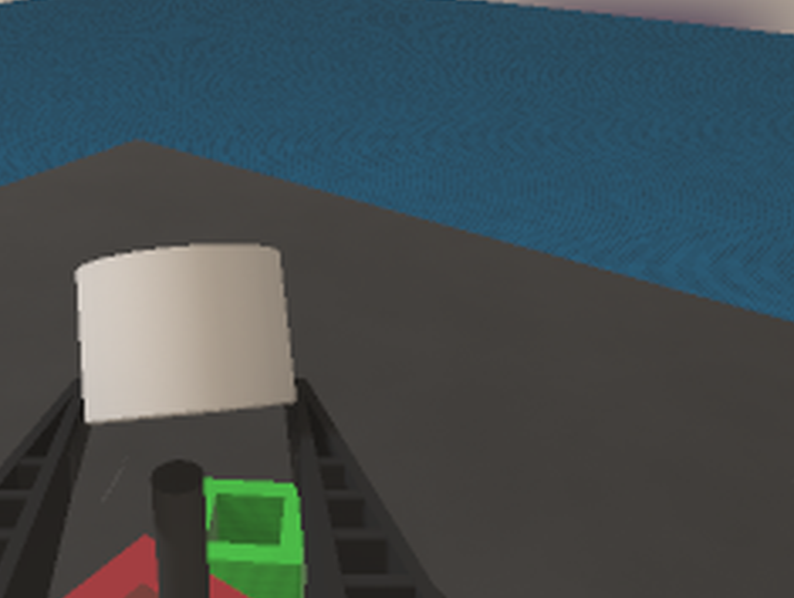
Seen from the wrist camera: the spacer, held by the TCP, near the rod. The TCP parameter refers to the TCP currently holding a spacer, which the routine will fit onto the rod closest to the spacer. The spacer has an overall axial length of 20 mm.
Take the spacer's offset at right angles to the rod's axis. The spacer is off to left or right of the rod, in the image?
Right

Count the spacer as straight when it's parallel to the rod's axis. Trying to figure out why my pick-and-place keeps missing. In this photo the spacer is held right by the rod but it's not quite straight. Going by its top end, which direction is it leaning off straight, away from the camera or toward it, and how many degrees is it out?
Away from the camera, 34°

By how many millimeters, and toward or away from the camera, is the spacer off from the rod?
1.3 mm away from the camera.

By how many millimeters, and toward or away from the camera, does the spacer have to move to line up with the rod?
1.3 mm toward the camera.
